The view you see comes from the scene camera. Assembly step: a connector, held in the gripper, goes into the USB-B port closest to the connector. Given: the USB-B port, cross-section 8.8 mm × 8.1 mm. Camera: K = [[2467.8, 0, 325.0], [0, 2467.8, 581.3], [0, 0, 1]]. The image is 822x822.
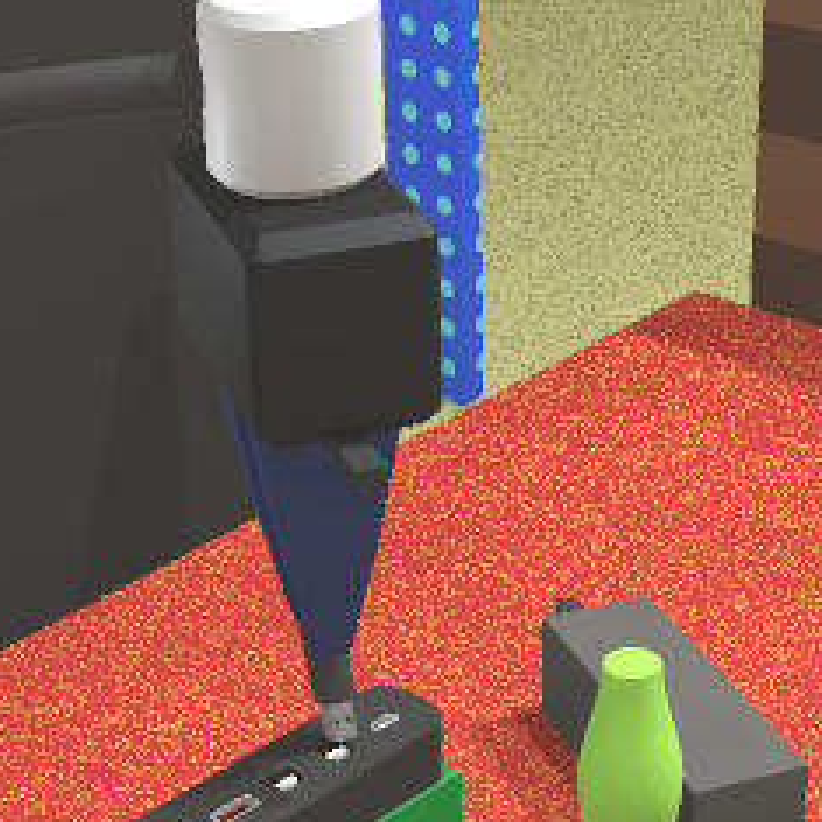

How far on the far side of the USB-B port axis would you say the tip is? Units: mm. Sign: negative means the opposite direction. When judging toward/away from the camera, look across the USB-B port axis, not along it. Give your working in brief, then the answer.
Tip at [343, 735], USB-B port at [336, 749]
Gap along the axis ≈ 1.2 mm
Pushed straight in, it lands at [343, 739]
Its miss has a component of 10.4 px away from the camera
Scale that way ≈ 2.02 px/mm
Offset = 10.4 / 2.02 = 5.1 mm
Answer: 5.1
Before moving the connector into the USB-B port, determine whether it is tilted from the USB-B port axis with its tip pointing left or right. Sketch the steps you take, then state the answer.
Tip at [343, 735]
20 mm back along its center line: [329, 669]
If it were straight, that would be at [340, 673]
The difference has a component of 10.6 px left
At about 3.68 px/mm, that's 10.6 / 3.68 = 2.9 mm
Its tail end leans asin(2.9 / 20) = 8° that way, so its tip points right
Answer: Right
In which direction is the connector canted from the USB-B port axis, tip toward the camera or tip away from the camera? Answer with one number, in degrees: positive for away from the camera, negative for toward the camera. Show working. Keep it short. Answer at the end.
If it were straight, the connector would be seen about 57° from end-on
It's seen about 66° from end-on
Its tail end leans 66 - 57 = 9° away from the camera, so its tip points toward the camera
Answer: -9
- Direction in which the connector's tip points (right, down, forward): [0.19, 0.92, 0.34]
